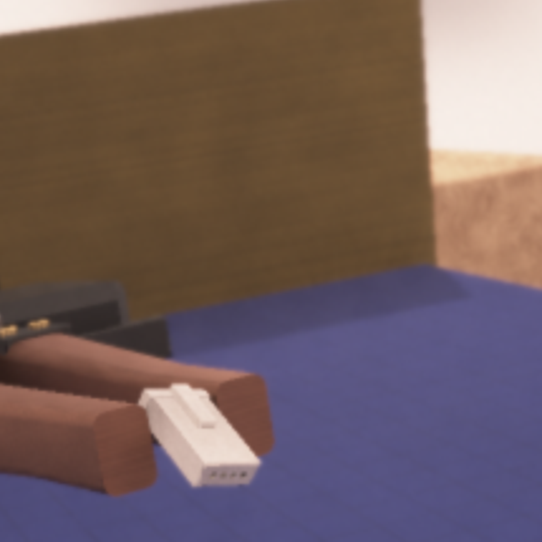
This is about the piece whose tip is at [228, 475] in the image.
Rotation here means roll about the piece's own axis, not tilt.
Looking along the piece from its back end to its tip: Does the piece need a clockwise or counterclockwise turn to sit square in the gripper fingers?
Clockwise
